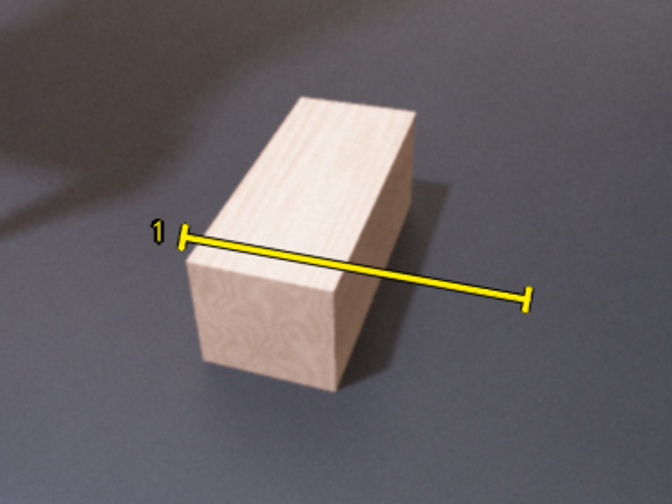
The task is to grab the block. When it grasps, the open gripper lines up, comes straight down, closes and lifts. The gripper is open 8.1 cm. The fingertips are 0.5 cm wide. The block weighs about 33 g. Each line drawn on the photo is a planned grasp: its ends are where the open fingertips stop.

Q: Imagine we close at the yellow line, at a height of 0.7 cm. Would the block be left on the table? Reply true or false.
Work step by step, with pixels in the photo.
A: Open fingertips: (183, 236) and (527, 299)
Way in: clear.
The fingers overlap it by 2.0 cm from their tips.
Width at the pads: 2.9 cm
Once gripped, the pads press on it head-on.
Weight: about 33 g
Center of mass: (316, 228), 0.4 cm horizontally from the middle of where it's gripped
The pads can hold that.
Answer: false
